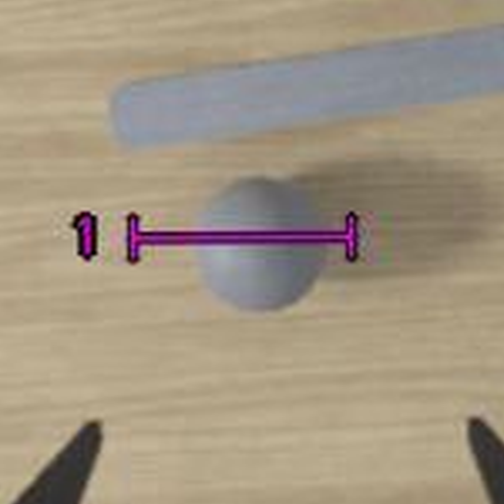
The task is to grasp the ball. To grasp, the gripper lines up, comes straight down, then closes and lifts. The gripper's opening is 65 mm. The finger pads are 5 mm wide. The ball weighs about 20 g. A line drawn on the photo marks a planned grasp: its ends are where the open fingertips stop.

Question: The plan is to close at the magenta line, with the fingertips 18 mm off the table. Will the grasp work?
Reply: Yes.
